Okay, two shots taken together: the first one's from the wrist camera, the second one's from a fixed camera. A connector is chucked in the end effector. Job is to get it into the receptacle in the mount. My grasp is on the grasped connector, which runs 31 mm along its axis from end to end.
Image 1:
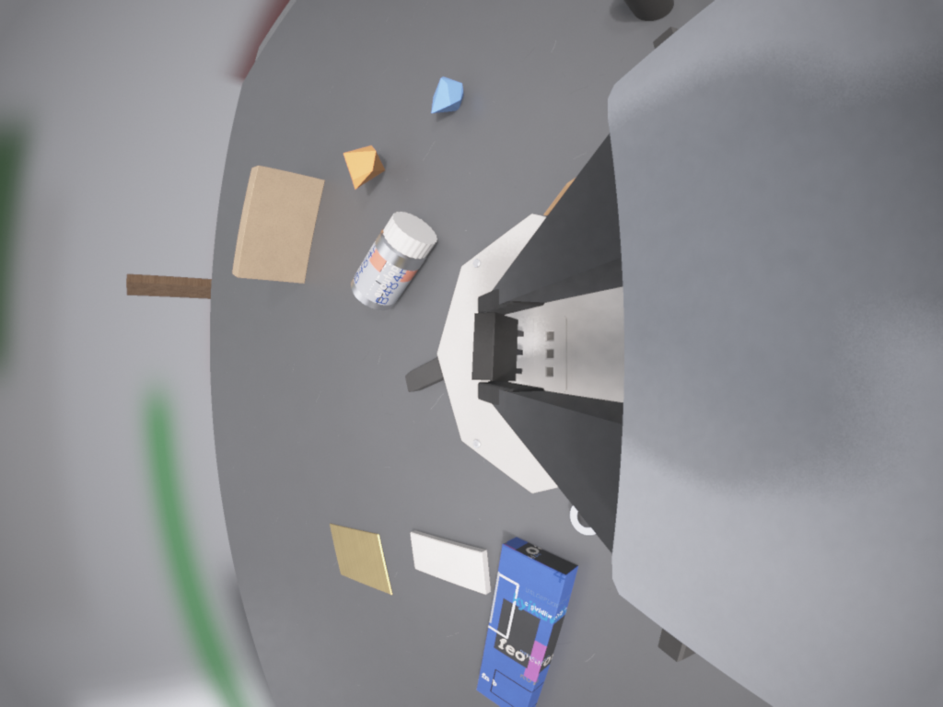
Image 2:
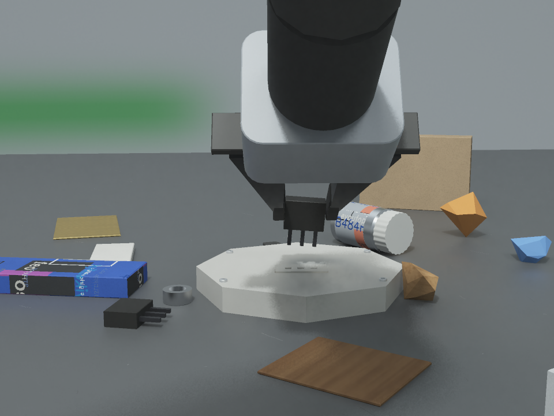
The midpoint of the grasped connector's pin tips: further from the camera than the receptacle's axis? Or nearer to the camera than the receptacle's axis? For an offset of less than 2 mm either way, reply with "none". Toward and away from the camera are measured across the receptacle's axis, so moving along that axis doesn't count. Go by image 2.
Further
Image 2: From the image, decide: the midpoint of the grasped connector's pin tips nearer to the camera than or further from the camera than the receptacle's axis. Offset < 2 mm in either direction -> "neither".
Further
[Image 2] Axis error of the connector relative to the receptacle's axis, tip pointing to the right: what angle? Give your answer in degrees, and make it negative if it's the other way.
-5
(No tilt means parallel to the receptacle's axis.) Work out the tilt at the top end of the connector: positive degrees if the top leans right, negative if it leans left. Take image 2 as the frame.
+5°
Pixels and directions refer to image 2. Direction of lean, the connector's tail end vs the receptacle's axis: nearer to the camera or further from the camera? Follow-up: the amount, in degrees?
Nearer, 10°
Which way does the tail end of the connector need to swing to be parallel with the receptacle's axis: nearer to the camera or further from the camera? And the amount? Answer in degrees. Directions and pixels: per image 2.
Further, 10°
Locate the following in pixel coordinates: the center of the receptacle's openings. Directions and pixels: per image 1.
(549, 353)
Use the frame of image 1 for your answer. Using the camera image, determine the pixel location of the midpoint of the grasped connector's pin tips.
(520, 352)
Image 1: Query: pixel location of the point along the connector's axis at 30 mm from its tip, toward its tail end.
(484, 346)
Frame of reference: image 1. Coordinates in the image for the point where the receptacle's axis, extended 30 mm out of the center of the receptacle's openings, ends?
(507, 353)
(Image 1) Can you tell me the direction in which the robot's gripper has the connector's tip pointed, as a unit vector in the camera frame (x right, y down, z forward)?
[0.55, 0.07, 0.83]
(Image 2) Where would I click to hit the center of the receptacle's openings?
(301, 267)
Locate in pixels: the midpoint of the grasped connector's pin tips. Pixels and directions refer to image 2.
(301, 245)
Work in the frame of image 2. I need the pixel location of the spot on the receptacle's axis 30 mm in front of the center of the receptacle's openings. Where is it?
(301, 220)
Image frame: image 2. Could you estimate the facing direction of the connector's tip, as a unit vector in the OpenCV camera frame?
[-0.07, 0.93, 0.35]
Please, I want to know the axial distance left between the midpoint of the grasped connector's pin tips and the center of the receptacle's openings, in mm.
12.9 mm
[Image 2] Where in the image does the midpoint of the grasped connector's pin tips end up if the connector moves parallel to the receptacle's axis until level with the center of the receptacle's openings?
(301, 265)
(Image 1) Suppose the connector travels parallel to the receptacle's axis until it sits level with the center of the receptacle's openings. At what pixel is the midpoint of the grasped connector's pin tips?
(537, 352)
